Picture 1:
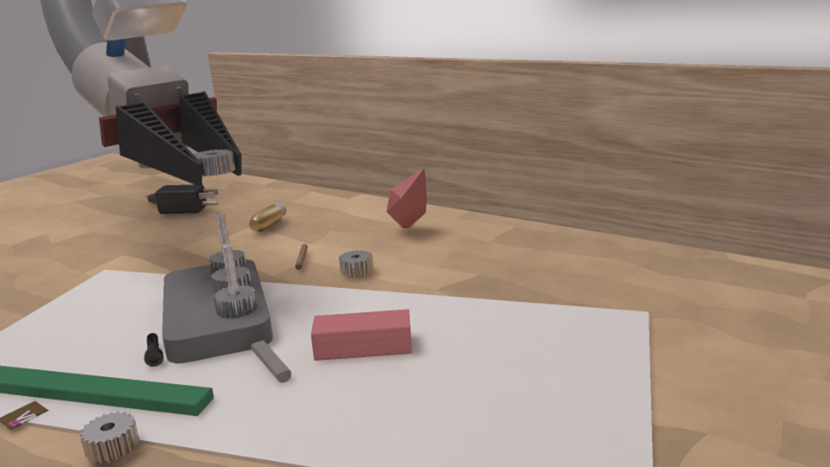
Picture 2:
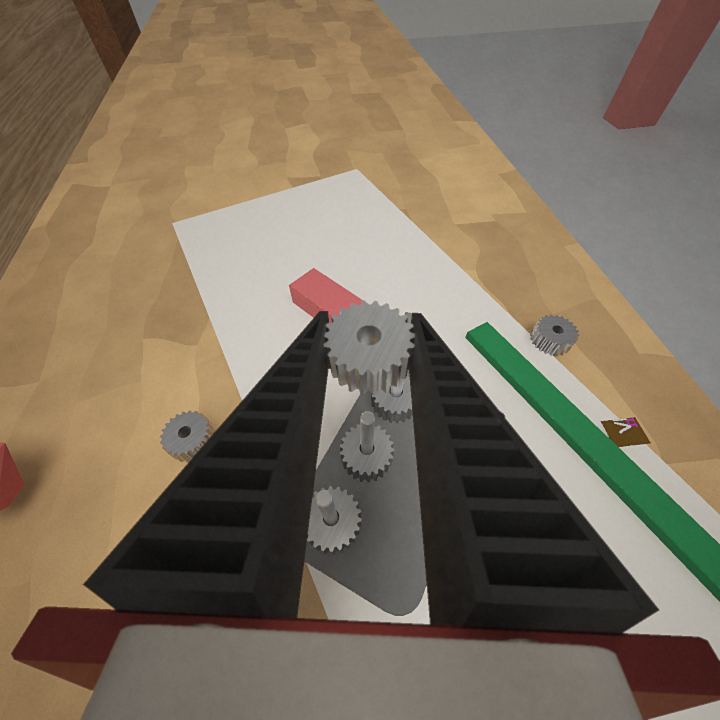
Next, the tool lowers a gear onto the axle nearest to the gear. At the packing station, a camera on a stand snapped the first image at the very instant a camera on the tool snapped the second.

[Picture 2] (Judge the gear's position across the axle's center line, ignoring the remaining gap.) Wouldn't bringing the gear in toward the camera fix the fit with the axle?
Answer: Yes
